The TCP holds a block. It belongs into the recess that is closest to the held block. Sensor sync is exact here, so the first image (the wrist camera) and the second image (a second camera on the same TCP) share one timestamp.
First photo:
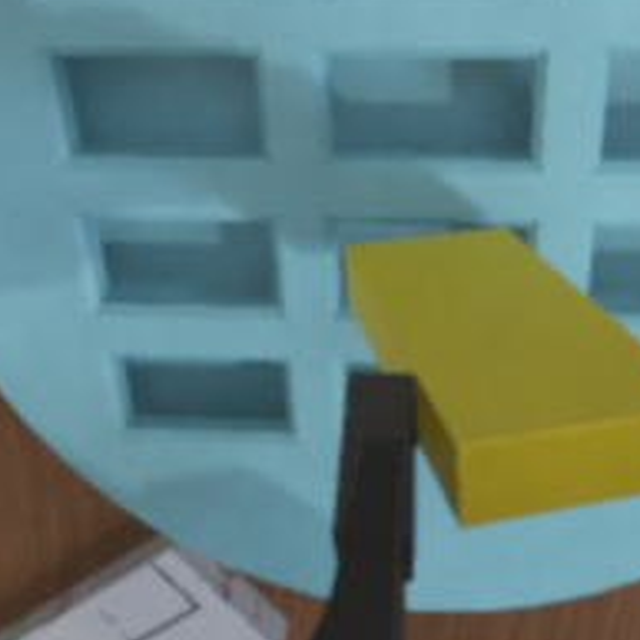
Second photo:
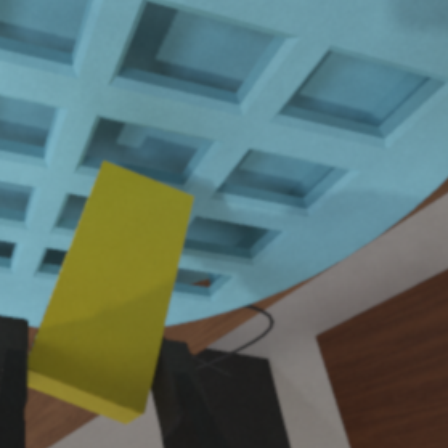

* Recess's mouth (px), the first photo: [429, 271]
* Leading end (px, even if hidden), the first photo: [426, 264]
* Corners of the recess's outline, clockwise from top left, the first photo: [331, 226], [528, 228], [523, 316], [337, 312]
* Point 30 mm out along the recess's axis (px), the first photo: [419, 332]
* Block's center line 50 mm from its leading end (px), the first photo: [505, 363]
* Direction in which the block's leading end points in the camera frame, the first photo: [-0.24, -0.44, 0.87]
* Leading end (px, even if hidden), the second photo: [142, 189]
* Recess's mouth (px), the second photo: [146, 158]
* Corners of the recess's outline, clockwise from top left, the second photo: [100, 121], [215, 145], [184, 189], [80, 169]
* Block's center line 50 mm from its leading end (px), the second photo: [107, 303]
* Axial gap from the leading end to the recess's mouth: 9.5 mm
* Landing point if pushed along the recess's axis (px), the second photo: [139, 170]
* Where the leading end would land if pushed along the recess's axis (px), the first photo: [428, 247]
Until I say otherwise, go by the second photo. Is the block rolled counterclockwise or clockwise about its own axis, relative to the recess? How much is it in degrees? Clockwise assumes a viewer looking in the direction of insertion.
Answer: Counterclockwise, 2 degrees
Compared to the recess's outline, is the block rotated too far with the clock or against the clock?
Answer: against
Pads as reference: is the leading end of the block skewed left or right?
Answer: Right
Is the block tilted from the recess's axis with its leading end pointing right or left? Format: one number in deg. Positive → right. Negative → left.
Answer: 17
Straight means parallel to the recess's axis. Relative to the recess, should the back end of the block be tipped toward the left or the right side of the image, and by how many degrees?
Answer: Toward the right side, 17 degrees
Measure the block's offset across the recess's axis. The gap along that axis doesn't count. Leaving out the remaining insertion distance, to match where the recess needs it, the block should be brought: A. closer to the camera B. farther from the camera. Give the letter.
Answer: A
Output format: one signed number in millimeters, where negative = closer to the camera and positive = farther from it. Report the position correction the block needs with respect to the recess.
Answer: -4.7
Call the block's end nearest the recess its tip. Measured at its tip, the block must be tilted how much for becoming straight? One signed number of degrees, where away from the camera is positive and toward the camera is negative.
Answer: -7°
